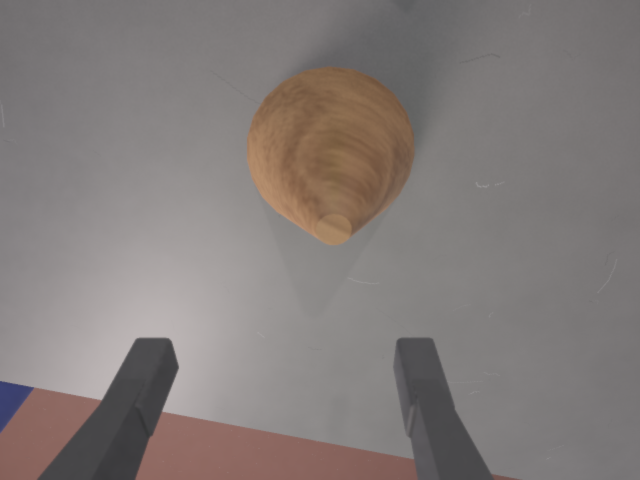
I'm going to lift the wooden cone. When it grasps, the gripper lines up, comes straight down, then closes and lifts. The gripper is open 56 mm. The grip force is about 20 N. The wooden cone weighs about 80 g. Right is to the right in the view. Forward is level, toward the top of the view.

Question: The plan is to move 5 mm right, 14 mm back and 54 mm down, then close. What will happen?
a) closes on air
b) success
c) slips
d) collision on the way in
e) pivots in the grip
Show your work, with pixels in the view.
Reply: Open fingertips: (240, 272) and (383, 272)
Their height above the table: 55 mm
Way in: clear.
Between the pads: nothing. They close 10 mm to the side of it.
Answer: a
